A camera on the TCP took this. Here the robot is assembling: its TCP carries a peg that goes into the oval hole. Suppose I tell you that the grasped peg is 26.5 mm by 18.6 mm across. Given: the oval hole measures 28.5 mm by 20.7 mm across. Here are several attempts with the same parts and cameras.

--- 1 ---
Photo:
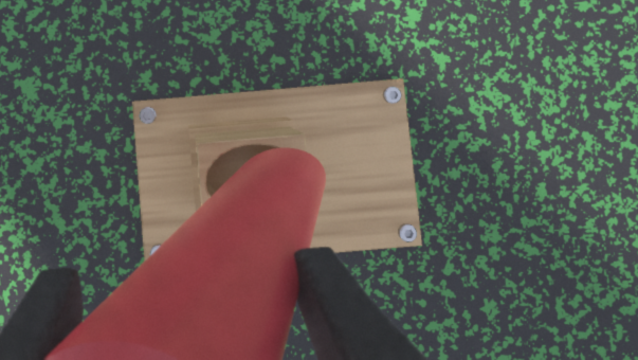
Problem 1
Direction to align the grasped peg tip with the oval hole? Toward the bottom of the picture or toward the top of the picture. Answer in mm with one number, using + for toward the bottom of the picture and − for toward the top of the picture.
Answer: +0.9
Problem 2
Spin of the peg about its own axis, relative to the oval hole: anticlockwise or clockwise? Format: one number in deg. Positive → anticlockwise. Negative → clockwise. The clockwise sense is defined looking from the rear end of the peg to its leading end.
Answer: +18
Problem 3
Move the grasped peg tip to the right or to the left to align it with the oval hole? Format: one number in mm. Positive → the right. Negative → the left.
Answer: -6.1
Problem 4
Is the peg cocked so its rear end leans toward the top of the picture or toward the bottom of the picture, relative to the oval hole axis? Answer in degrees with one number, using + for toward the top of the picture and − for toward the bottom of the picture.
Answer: -3
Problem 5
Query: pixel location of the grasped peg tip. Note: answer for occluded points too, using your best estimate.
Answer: [279, 181]

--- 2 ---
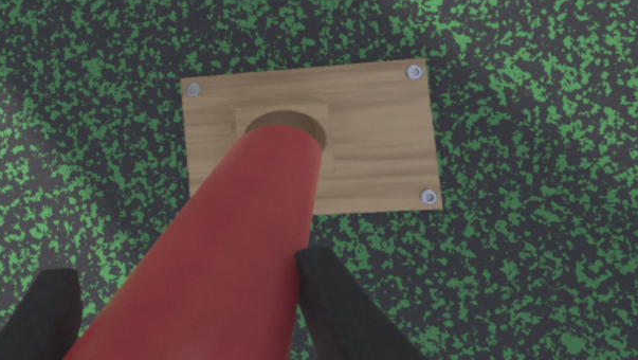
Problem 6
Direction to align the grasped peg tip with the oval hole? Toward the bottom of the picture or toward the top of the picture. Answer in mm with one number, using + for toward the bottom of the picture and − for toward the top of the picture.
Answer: -0.4
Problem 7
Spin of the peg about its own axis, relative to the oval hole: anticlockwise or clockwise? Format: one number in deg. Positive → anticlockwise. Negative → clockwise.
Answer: +11
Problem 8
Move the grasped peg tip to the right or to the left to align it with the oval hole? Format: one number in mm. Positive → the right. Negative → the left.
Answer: +6.0
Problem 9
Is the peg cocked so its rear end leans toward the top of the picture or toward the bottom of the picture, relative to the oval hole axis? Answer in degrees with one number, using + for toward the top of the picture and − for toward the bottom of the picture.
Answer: -9
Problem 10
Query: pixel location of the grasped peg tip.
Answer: [273, 156]

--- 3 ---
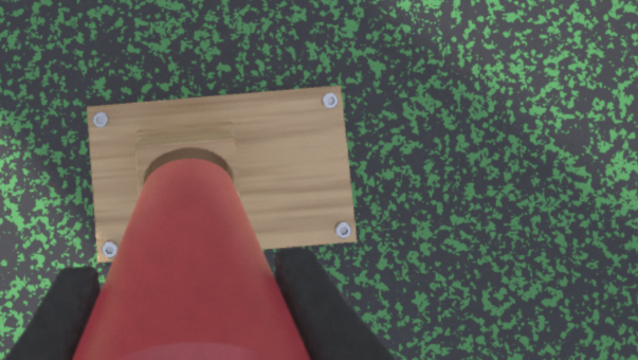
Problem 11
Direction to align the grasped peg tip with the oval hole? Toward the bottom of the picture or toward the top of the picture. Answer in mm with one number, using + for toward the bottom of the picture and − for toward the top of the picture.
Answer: 0.0
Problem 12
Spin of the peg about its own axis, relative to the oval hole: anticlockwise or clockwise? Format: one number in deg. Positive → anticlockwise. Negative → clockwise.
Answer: 0
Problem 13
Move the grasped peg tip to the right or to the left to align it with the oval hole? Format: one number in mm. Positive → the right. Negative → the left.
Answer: 0.0
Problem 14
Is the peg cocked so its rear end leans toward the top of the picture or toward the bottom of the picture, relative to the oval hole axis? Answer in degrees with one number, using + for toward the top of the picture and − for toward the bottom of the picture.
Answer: 0
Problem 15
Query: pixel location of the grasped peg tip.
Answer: [188, 190]

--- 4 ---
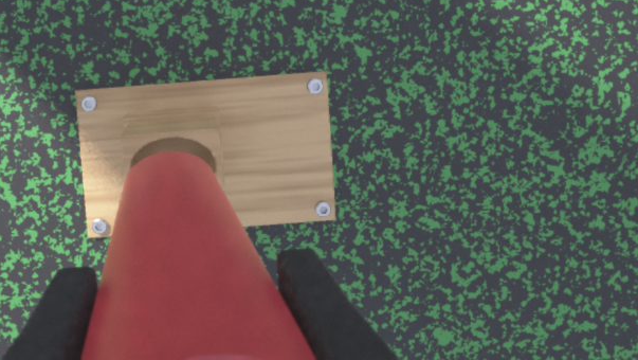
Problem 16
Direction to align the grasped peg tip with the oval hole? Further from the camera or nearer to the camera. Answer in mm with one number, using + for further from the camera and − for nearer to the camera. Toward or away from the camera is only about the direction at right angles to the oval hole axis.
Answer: +0.7
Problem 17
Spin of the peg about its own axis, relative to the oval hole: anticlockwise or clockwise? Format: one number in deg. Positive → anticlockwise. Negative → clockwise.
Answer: 0
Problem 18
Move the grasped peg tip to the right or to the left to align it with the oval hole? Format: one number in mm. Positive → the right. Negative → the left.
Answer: +0.6
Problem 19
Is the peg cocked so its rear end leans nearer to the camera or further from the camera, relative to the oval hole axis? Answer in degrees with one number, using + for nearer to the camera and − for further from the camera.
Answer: +4
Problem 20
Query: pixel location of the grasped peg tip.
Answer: [169, 182]

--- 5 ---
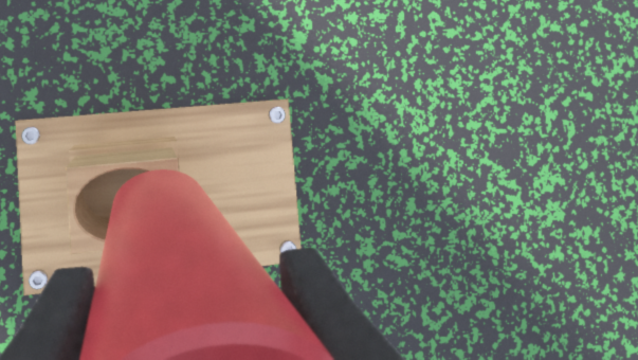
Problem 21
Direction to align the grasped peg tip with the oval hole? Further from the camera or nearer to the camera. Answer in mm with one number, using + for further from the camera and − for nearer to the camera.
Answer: +0.4
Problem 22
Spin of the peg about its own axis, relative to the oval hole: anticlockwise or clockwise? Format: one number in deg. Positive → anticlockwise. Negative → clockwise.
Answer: +1
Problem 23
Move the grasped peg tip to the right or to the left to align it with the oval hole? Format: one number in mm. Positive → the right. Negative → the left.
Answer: -9.9
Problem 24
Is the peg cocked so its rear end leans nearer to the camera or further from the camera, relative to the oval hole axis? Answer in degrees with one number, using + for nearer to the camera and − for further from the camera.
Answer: +2
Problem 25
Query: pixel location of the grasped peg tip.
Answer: [159, 201]

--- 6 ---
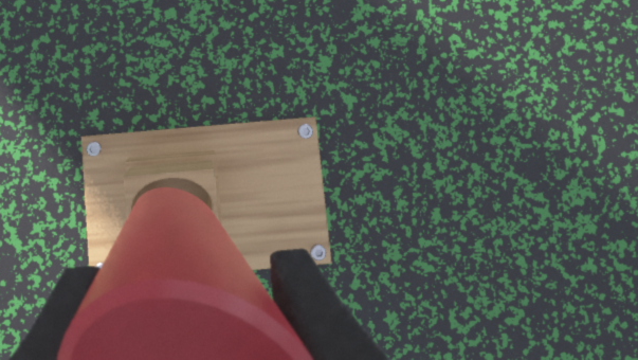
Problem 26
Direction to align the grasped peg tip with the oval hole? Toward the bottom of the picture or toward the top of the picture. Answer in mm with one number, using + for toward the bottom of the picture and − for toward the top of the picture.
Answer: +2.8
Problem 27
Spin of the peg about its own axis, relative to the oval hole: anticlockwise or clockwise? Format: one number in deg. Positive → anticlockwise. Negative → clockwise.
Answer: -30
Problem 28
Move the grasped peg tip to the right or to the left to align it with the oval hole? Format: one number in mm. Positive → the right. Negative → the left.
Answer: -2.4
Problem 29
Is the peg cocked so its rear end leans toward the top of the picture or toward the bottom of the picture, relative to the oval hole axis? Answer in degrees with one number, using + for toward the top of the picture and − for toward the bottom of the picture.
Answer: +7
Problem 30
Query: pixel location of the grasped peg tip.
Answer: [176, 223]

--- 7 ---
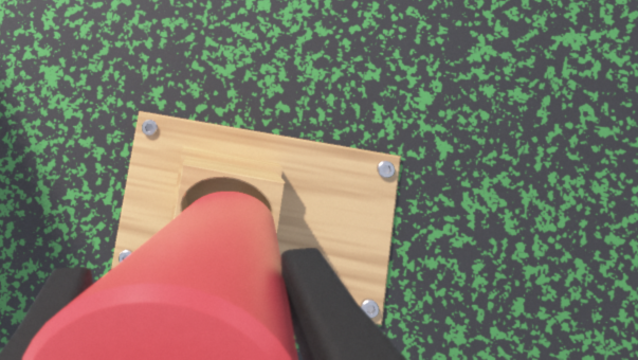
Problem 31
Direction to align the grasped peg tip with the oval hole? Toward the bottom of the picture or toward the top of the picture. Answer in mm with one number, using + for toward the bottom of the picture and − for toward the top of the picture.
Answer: -1.0
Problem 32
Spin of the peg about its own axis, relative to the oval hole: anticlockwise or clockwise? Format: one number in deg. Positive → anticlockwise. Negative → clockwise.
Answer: +14
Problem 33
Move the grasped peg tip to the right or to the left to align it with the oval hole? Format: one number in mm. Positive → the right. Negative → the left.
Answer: +0.1
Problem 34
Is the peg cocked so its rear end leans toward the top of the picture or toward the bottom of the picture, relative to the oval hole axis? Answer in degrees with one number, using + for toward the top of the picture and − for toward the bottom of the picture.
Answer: +6
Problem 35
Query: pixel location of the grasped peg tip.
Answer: [227, 225]
